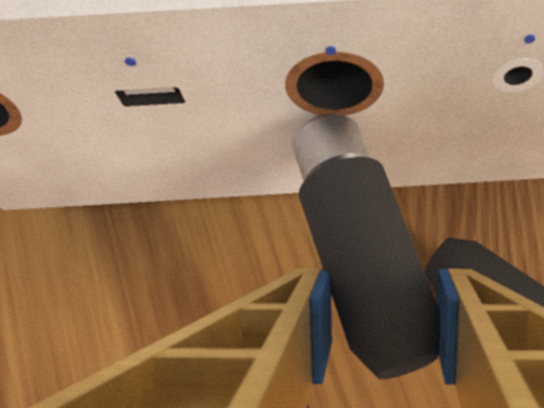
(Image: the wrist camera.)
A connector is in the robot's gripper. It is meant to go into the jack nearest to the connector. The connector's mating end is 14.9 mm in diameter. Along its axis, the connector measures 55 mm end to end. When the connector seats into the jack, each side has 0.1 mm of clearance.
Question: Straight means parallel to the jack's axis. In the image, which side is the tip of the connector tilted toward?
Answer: Left

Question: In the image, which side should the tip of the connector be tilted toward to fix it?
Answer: Right

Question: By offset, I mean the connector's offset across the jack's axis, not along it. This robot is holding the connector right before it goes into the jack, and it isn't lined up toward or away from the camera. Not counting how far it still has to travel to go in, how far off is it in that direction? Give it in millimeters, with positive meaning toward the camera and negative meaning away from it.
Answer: -12 mm

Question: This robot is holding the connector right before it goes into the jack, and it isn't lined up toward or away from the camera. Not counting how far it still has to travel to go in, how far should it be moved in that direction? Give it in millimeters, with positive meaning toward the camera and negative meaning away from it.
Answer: +12 mm

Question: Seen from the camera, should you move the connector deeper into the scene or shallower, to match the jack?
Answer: Shallower

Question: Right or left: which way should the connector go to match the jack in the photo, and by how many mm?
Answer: Right, 3 mm
